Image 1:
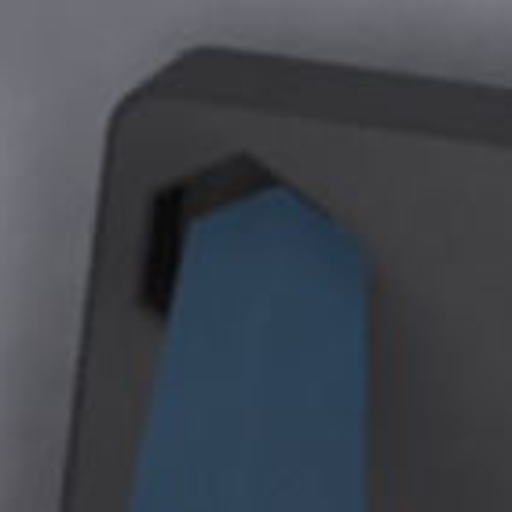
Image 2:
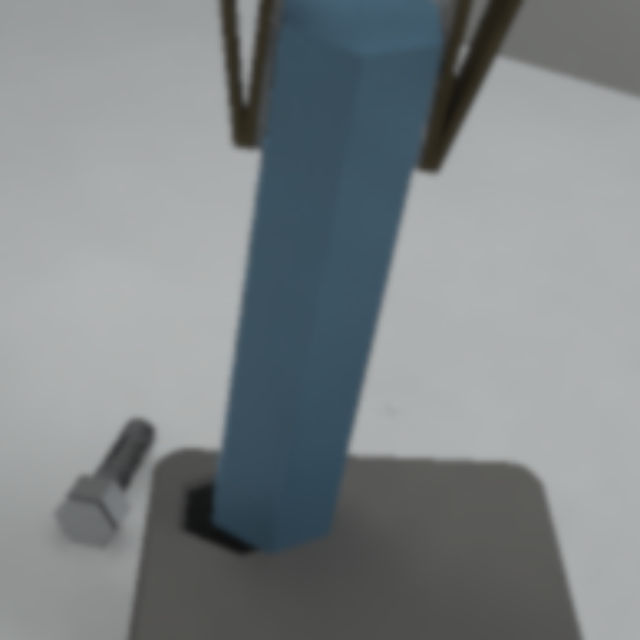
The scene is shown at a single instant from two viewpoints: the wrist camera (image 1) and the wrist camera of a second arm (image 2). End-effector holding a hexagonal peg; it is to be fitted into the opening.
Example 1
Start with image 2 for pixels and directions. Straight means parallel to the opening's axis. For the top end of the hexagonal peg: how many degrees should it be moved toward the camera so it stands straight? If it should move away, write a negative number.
-9°
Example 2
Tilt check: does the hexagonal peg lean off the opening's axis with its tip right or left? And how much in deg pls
5 degrees left
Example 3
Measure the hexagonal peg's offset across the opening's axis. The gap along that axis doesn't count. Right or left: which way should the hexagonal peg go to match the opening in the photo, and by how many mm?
Left, 4.6 mm
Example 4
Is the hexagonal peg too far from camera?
No
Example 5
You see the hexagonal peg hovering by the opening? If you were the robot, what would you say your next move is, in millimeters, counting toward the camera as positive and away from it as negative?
-0.9 mm
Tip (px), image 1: [271, 282]
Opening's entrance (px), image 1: [232, 263]
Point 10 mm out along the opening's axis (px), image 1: [220, 283]
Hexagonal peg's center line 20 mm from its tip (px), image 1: [262, 361]
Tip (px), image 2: [272, 503]
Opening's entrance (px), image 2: [244, 508]
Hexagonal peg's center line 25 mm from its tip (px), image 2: [292, 391]
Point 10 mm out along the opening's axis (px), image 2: [245, 459]
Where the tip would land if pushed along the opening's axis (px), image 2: [271, 513]
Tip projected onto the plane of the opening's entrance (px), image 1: [273, 278]
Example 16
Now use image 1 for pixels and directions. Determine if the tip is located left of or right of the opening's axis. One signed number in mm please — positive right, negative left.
4.4
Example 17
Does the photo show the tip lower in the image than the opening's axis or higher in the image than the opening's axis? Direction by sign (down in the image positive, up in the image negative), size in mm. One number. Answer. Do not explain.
1.5
